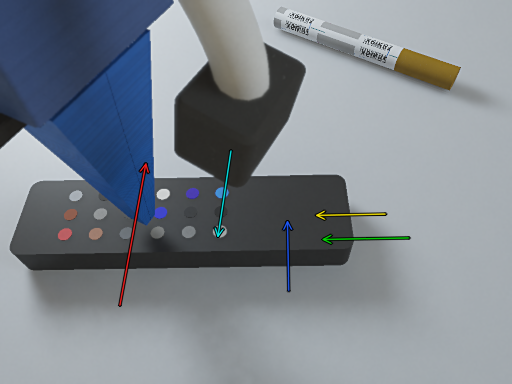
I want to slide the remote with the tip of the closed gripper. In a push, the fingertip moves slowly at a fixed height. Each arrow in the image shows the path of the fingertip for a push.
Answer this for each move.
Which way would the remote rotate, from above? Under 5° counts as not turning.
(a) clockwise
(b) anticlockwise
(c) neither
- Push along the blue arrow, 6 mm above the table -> b
